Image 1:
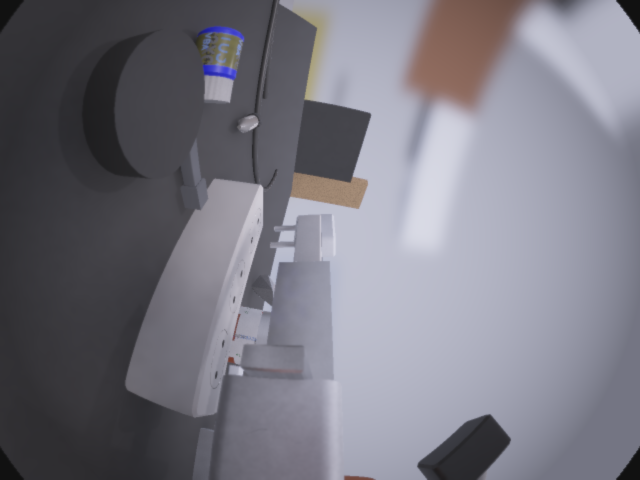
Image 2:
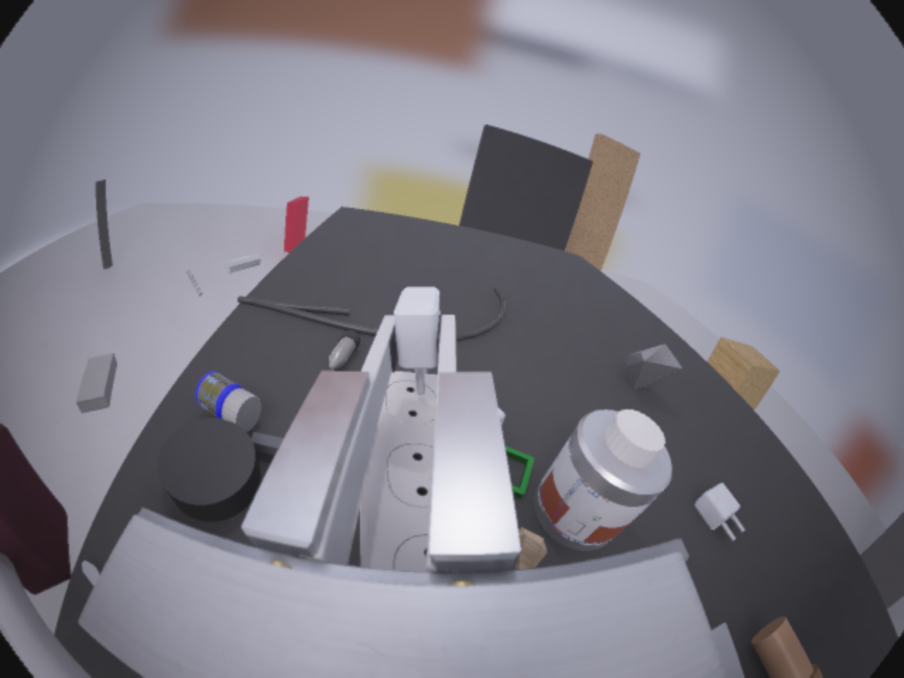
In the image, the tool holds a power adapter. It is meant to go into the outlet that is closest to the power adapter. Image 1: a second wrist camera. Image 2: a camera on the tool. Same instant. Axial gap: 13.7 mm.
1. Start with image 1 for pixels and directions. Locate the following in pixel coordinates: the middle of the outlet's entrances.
(255,230)
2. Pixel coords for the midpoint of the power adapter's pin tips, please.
(272,236)
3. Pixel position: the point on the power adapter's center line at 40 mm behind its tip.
(325,234)
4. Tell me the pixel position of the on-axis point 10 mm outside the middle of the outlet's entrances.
(268,232)
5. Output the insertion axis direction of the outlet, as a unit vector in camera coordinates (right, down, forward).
[-0.98, -0.17, -0.08]
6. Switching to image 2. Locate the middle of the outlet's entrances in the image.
(411,401)
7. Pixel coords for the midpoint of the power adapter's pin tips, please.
(422,382)
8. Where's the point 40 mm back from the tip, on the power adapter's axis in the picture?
(418,310)
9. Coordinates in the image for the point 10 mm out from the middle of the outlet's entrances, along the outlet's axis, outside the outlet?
(414,387)
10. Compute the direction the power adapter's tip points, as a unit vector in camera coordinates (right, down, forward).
[0.00, 0.89, 0.46]
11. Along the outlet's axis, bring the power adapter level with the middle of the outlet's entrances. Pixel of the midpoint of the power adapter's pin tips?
(418,401)
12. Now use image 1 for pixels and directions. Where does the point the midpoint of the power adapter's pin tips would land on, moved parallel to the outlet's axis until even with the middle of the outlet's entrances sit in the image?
(255,233)
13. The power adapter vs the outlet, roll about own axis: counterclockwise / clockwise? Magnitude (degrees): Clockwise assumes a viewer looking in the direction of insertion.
clockwise, 10 degrees
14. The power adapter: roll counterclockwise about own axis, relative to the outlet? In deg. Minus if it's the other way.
-10
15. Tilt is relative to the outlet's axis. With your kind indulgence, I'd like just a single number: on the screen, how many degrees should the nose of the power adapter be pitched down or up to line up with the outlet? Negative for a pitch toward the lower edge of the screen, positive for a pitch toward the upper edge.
+11°
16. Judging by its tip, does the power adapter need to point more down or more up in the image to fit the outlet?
up
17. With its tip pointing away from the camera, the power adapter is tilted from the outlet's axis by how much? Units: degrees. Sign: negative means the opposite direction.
7
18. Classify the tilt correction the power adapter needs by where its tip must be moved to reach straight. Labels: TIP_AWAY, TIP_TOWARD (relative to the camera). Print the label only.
TIP_TOWARD
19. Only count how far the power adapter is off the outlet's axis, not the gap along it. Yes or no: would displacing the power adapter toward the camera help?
Yes
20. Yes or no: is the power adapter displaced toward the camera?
No
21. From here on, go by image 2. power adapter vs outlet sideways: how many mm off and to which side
3.4 mm, right
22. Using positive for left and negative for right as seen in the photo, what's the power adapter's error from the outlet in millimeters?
-3.4 mm
